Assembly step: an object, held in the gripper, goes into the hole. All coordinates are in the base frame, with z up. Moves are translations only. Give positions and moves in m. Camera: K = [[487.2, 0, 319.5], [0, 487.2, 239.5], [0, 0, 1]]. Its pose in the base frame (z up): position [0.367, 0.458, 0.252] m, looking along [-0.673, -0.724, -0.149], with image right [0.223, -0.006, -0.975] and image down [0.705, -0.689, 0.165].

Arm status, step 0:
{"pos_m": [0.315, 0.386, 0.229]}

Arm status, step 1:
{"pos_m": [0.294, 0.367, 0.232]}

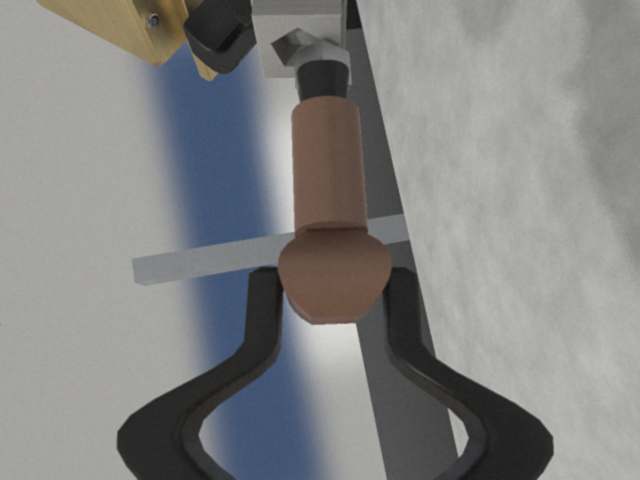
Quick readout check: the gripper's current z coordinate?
0.232
